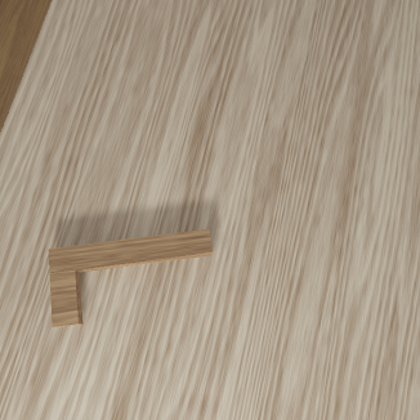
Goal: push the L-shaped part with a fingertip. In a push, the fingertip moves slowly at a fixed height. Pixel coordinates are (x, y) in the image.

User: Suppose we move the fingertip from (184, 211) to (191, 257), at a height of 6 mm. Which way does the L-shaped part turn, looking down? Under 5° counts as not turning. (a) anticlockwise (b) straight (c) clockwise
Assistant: c
